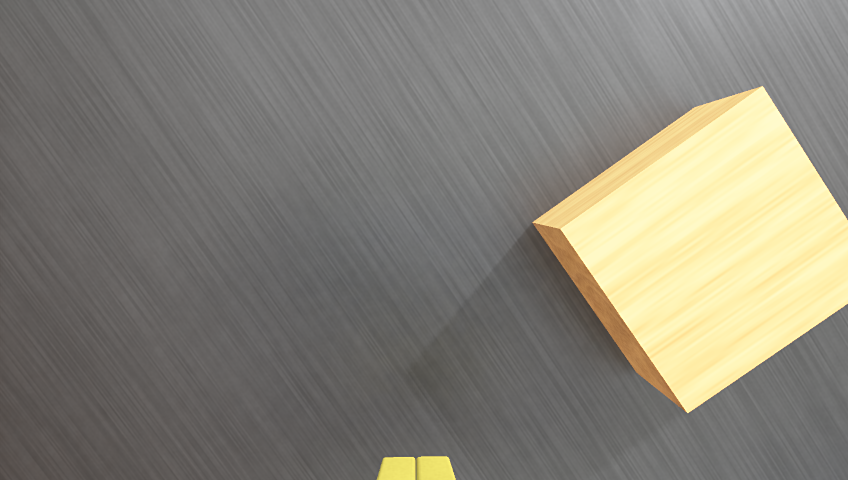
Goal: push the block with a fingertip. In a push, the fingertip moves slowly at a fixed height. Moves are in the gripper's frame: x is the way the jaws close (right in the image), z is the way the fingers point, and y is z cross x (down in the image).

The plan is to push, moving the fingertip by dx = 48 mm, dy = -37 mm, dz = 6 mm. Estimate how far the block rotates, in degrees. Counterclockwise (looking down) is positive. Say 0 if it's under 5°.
0
